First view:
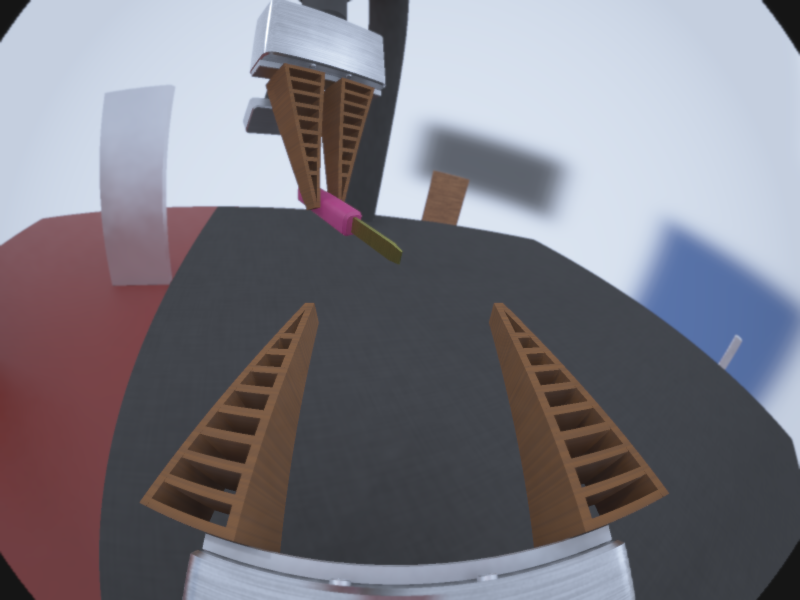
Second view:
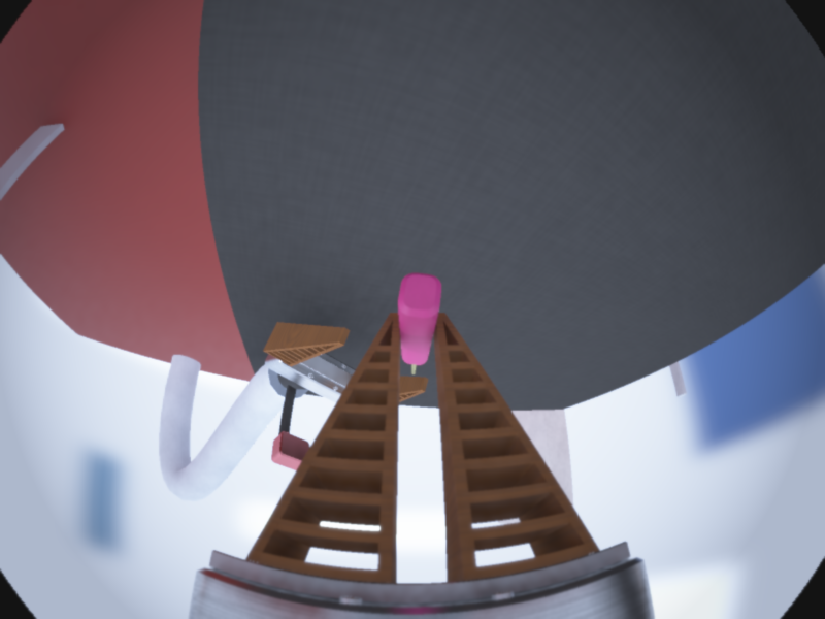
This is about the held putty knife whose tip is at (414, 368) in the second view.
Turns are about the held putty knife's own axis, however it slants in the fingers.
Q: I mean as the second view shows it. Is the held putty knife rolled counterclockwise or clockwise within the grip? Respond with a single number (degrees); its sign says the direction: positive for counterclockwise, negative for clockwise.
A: -8
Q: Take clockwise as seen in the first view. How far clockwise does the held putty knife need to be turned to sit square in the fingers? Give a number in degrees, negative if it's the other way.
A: 8
